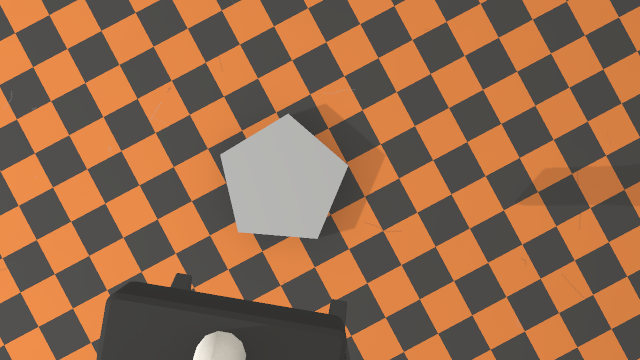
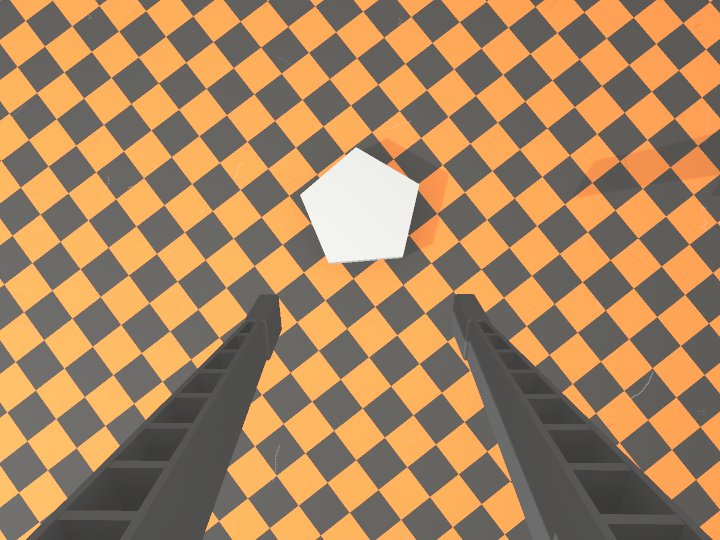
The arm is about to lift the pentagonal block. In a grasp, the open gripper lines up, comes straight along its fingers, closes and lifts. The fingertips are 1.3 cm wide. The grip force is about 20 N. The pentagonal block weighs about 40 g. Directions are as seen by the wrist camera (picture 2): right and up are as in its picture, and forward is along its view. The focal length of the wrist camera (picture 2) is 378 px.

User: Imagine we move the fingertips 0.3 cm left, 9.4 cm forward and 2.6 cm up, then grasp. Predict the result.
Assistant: It's held firmly, and lifts cleanly.
